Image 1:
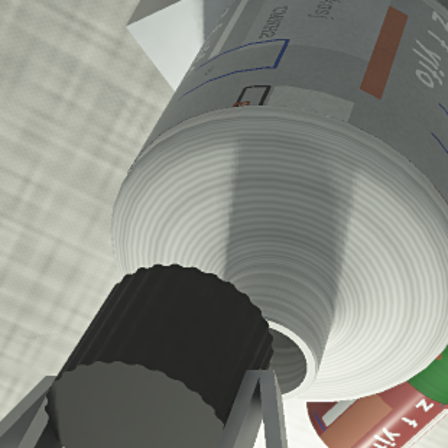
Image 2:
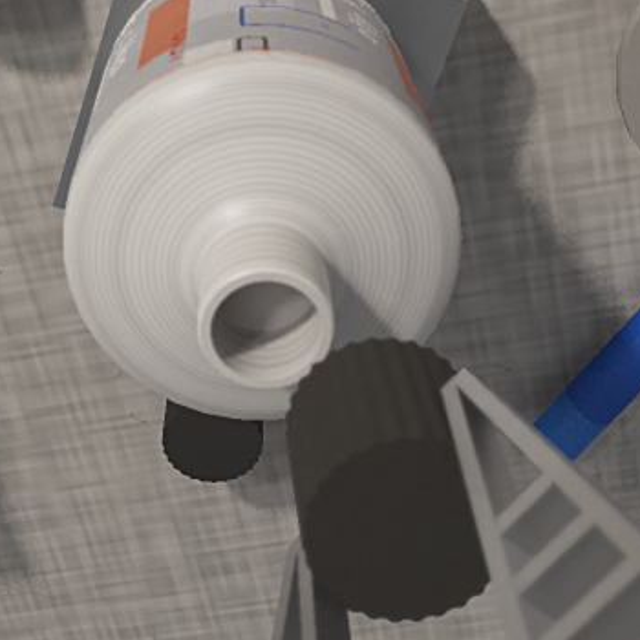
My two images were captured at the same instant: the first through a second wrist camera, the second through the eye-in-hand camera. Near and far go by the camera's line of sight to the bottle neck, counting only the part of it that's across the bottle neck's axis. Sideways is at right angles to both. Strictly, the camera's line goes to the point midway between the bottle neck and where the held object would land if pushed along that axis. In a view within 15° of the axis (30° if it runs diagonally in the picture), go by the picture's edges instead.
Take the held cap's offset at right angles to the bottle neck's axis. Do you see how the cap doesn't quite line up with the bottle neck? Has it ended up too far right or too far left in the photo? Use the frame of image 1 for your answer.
It's ended up too far left.

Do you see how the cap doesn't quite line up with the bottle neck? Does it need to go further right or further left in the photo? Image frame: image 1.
It needs to go further right.

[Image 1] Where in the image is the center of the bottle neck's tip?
(259, 361)

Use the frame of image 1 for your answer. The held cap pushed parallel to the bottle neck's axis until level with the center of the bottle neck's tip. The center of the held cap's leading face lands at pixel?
(210, 286)

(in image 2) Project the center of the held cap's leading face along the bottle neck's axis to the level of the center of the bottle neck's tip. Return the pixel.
(370, 373)

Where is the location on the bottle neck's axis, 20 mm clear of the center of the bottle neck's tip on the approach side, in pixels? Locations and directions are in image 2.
(271, 434)

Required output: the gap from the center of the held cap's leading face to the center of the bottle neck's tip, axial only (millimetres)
9.6 mm

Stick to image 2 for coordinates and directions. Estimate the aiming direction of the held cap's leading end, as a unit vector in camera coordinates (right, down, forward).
[-0.04, -0.26, 0.96]

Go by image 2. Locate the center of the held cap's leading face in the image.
(379, 421)

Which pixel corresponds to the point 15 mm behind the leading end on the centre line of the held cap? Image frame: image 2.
(402, 506)

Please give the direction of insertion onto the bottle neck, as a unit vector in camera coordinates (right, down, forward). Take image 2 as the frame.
[0.00, -0.29, 0.96]

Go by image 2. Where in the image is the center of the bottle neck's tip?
(266, 331)

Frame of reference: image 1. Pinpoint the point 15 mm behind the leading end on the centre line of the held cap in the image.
(149, 409)

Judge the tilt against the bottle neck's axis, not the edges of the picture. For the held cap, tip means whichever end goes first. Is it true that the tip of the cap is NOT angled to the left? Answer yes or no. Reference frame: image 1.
yes

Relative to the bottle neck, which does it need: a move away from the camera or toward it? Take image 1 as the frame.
away

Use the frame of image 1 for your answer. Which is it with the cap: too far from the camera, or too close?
Too close to the camera, 9.8 mm.

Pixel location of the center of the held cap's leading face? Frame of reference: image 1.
(190, 331)
